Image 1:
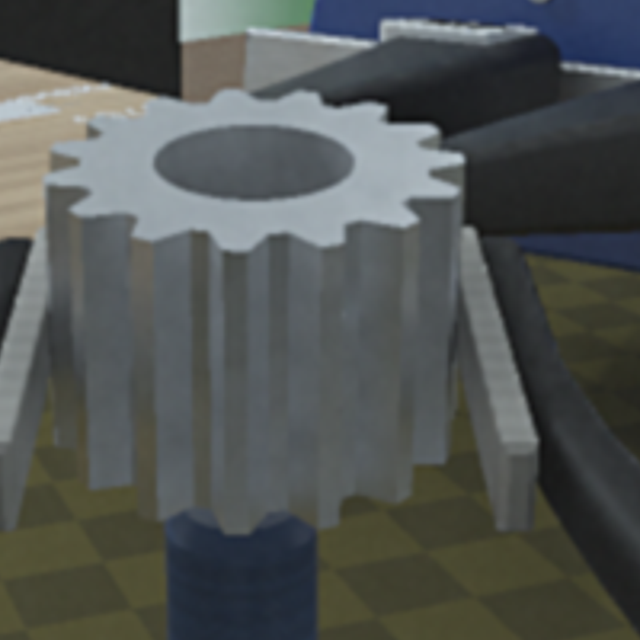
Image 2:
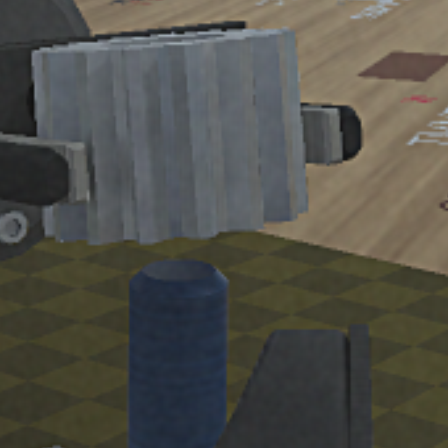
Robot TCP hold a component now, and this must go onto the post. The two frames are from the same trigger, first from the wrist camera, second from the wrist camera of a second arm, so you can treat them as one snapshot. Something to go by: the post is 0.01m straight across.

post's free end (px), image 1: (240, 504)
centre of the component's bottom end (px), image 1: (254, 416)
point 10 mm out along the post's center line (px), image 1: (238, 357)
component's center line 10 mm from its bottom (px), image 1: (254, 277)
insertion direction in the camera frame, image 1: [0.01, 0.99, 0.13]
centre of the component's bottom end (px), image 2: (177, 220)
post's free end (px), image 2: (179, 269)
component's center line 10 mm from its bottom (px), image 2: (170, 120)
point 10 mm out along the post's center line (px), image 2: (180, 172)
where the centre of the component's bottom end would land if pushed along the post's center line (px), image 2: (176, 274)
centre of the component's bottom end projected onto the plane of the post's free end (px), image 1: (255, 496)
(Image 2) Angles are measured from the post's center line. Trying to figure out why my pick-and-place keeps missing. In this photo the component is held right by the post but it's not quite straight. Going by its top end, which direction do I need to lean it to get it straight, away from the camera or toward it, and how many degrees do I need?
Toward the camera, 8°
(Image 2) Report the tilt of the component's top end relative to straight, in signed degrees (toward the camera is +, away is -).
-8°
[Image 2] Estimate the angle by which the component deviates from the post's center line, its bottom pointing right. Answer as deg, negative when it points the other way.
+5
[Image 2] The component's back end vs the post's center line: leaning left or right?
left
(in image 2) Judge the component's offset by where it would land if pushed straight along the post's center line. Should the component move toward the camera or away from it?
away
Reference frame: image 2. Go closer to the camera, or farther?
Farther.
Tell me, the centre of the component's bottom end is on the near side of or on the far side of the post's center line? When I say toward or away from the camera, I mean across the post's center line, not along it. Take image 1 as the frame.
far side
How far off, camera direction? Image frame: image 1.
1.3 mm too far from the camera.
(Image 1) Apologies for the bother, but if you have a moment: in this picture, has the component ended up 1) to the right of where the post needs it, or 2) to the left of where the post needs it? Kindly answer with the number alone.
1
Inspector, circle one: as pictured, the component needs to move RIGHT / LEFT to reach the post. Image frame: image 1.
Left
